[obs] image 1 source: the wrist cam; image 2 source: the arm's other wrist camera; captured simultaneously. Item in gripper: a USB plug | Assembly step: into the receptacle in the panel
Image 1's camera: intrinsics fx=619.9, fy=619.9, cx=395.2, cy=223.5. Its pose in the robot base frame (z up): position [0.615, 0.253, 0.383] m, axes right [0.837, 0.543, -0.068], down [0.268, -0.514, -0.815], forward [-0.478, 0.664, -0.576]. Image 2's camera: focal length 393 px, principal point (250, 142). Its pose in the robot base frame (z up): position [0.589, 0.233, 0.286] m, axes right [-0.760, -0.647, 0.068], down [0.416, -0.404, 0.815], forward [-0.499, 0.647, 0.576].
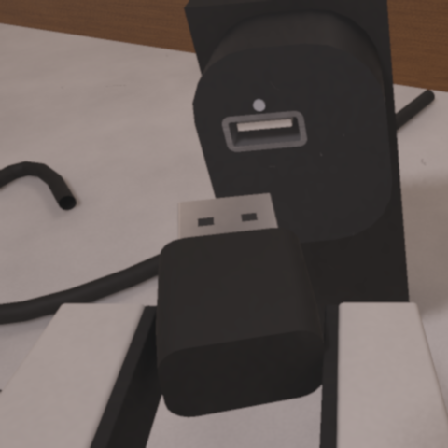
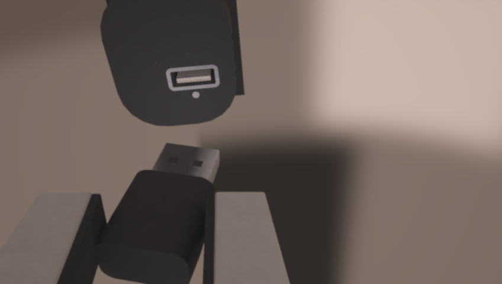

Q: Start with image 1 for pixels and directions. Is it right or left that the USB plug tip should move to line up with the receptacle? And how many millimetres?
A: right, 2.5 mm
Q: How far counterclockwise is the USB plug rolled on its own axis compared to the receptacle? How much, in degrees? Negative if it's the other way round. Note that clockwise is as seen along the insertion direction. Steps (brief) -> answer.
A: Across its leading end, its midline runs from (179, 215) to (271, 206)
Matched to the receptacle, that would run from (181, 220) to (271, 201)
So it's rolled about 7° clockwise
=> -7
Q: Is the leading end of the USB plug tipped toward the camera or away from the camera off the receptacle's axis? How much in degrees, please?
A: away, 5 degrees
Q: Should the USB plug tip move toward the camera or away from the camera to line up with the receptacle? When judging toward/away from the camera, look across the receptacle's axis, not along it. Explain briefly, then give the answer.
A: Image 1: leading end at (226, 211), receptacle at (265, 131)
Image 2: leading end at (193, 153), receptacle at (193, 77)
Let g be the gap along the axis, d the offset away from image 1's camera, and s the offset to the right in image 1
s ≈ -2.5 mm
In image 1 it looks 11.6 mm out along the axis: 0.46 g + 0.89 d + 0.02 s = 11.6
In image 2 it looks 16.5 mm out along the axis: 0.44 g - 0.89 d - 0.14 s = 16.5
Solving: g = 30.9 mm, d = -2.9 mm
=> away
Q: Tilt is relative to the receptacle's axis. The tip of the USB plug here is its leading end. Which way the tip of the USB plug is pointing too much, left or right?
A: It points too much to the left.
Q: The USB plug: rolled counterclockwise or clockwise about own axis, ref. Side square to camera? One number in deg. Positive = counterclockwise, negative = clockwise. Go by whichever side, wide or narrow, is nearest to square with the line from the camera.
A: 0
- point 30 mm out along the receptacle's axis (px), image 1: (241, 228)
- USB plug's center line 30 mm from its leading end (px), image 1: (245, 373)
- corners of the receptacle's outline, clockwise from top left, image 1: (227, 122), (297, 116), (301, 140), (233, 146)
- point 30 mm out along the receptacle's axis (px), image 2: (185, 138)
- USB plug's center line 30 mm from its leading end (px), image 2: (142, 266)
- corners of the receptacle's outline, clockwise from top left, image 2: (169, 72), (213, 68), (216, 83), (172, 87)
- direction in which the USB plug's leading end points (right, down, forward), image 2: [0.15, -0.58, 0.80]
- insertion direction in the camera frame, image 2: [-0.06, -0.57, 0.82]
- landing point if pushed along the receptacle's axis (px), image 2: (199, 89)
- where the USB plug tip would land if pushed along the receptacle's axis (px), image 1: (254, 113)
